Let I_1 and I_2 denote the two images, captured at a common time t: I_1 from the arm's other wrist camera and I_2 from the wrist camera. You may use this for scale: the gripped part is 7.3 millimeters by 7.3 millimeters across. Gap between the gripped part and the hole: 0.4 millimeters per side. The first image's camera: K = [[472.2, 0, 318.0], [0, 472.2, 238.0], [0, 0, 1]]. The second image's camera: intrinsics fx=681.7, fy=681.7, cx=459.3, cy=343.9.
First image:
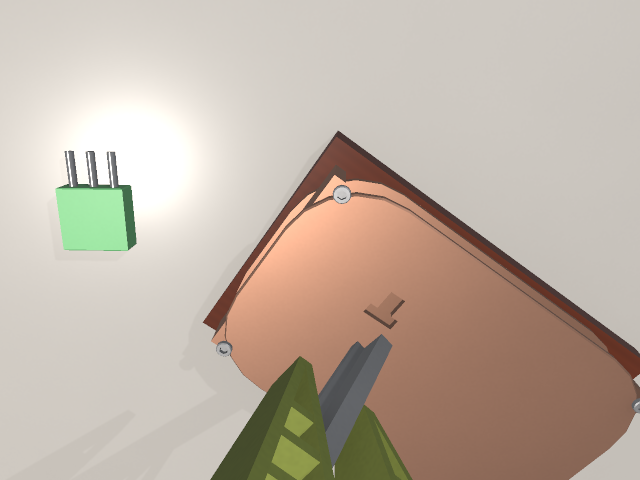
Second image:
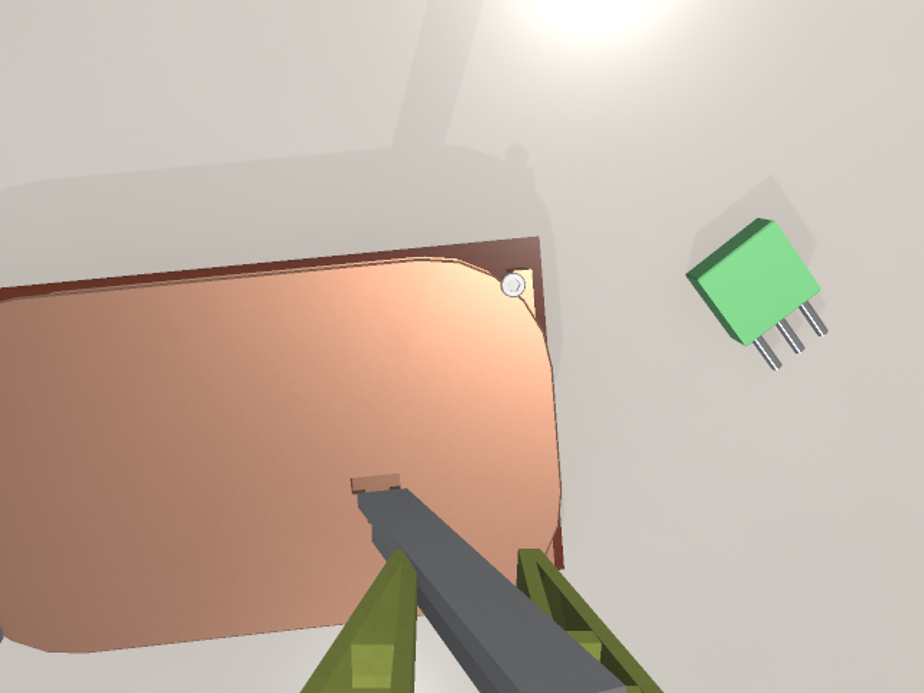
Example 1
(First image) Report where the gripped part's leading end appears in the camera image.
(375, 349)
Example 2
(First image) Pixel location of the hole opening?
(387, 308)
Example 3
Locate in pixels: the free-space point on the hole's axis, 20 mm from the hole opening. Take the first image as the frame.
(395, 360)
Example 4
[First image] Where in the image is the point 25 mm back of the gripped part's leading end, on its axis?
(337, 416)
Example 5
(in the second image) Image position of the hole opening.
(377, 499)
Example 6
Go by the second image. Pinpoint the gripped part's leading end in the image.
(382, 515)
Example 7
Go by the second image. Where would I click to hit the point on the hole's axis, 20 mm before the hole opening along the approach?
(366, 554)
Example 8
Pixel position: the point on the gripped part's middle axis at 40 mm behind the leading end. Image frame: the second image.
(494, 646)
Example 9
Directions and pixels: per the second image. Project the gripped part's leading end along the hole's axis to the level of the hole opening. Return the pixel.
(388, 479)
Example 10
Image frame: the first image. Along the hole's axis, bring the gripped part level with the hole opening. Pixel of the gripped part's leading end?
(371, 312)
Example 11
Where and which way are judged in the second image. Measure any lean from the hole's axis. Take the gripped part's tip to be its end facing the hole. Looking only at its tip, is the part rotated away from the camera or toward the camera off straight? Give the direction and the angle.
Away from the camera, 9°
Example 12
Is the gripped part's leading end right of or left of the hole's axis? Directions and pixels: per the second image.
Right
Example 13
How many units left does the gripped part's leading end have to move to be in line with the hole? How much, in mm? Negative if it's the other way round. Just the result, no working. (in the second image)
1
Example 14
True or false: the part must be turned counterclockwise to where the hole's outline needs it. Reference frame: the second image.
True
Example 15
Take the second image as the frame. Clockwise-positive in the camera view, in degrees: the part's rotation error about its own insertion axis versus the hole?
6°
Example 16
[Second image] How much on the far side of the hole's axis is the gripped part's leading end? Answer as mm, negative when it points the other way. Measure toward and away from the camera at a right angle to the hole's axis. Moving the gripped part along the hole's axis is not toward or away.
-4
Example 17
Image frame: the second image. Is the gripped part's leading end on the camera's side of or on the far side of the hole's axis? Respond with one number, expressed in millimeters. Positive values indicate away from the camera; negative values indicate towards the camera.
-4
